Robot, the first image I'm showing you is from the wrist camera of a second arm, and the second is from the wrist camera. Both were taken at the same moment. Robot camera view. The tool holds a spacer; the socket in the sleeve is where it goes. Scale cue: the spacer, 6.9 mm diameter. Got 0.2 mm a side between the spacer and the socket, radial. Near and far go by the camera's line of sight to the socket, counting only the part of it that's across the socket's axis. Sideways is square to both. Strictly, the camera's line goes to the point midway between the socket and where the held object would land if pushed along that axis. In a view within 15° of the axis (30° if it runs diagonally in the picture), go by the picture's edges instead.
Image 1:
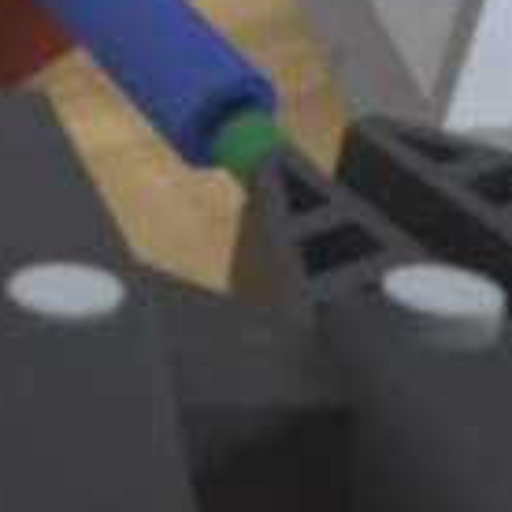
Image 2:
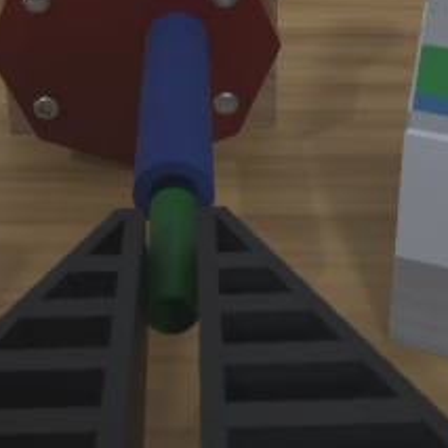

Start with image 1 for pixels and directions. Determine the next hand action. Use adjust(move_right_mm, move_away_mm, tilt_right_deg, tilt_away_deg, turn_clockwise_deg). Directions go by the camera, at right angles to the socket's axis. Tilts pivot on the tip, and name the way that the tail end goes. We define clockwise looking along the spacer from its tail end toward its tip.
adjust(0.0, 0.0, 0, 0, 0)

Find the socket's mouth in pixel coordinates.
[228, 124]

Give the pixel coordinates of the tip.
[242, 138]

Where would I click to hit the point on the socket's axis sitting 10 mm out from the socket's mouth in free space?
[285, 184]

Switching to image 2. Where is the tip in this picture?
[173, 206]

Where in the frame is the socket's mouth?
[173, 194]

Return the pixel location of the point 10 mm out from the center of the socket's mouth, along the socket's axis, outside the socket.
[172, 245]

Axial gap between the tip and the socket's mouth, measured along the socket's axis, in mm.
3 mm

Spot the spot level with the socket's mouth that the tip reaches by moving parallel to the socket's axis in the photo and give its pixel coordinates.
[173, 194]

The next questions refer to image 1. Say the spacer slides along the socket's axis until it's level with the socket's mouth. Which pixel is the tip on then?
[228, 123]
